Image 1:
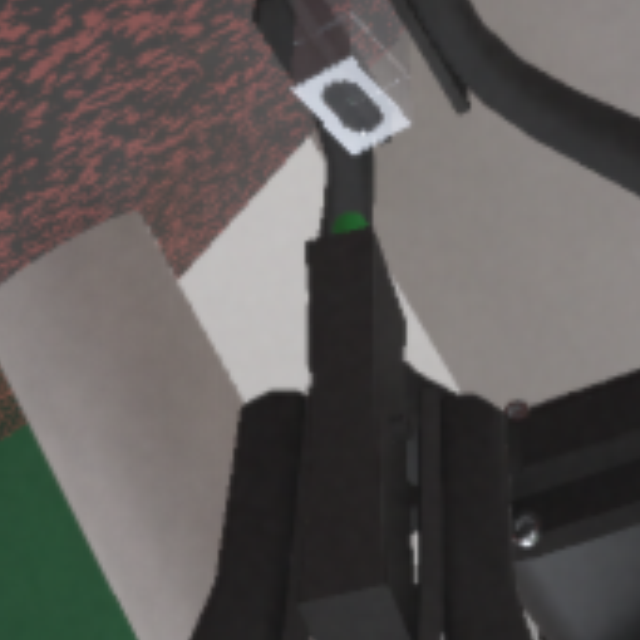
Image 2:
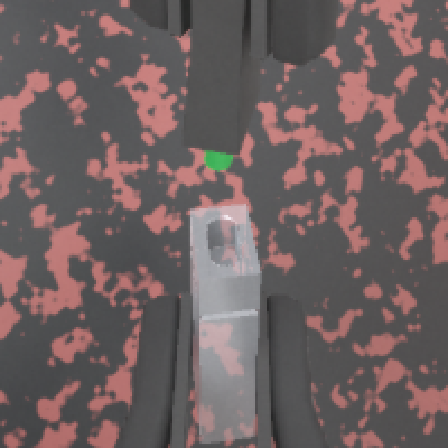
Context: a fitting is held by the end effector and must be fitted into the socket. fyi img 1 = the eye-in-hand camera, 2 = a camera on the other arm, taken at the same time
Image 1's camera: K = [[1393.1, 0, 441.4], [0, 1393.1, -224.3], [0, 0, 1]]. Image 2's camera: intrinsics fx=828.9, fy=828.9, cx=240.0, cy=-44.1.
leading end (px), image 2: [221, 151]

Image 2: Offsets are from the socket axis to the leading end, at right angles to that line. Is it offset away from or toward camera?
Toward
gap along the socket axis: 17.4 mm
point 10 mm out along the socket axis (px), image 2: [224, 186]
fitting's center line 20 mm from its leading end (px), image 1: [359, 405]
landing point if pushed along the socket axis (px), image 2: [220, 248]

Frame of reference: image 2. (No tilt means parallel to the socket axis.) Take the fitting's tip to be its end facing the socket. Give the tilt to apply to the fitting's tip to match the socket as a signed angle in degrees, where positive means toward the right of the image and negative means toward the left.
+2°
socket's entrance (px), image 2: [223, 240]
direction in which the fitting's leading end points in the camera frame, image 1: [-0.07, -0.46, 0.89]
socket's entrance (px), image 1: [352, 107]

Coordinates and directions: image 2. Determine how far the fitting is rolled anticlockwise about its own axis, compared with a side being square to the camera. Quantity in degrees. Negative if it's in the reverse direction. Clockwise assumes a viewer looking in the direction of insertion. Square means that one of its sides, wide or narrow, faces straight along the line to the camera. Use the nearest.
-11

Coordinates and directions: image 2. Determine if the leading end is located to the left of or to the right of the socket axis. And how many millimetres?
left, 0.4 mm

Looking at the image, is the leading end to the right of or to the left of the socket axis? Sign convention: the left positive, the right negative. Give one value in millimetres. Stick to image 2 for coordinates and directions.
0.4
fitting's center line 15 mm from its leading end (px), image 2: [226, 52]
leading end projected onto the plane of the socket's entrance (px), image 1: [355, 117]

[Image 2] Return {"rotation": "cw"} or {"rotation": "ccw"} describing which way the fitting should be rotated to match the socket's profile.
{"rotation": "ccw"}
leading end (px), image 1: [355, 236]

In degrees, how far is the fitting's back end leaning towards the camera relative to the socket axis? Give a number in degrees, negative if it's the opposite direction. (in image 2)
-1

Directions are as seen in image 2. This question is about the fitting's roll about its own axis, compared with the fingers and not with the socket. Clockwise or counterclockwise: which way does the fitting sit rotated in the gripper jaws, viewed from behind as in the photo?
Counterclockwise

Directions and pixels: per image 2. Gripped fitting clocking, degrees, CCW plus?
+15°
